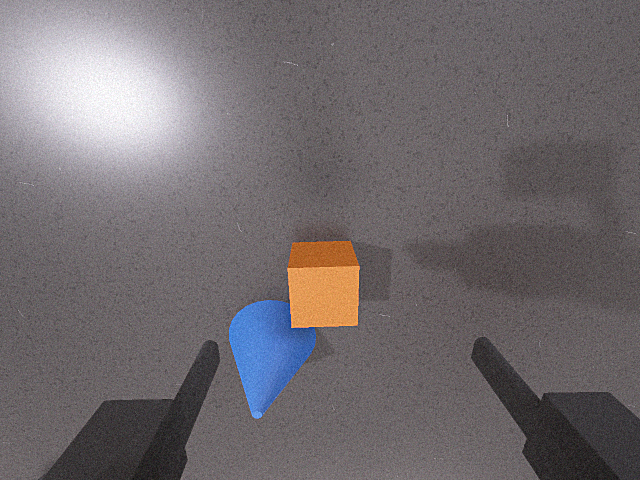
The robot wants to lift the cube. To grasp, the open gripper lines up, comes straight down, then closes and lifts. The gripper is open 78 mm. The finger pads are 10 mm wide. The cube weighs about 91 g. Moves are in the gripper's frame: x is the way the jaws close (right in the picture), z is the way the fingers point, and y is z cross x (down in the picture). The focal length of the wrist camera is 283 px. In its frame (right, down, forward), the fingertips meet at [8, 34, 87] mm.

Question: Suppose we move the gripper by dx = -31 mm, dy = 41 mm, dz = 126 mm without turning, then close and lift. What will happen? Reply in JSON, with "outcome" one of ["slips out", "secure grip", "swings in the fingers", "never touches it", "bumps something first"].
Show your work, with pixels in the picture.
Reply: Open fingertips: [235, 277] and [337, 276]
Their height above the table: 17 mm
Way in: a finger hits the cube at [343, 303].
Answer: {"outcome": "bumps something first"}

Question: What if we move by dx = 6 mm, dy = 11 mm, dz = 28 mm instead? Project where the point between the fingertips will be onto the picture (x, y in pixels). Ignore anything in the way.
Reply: [352, 322]

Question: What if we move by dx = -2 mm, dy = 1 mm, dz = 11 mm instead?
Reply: [338, 329]
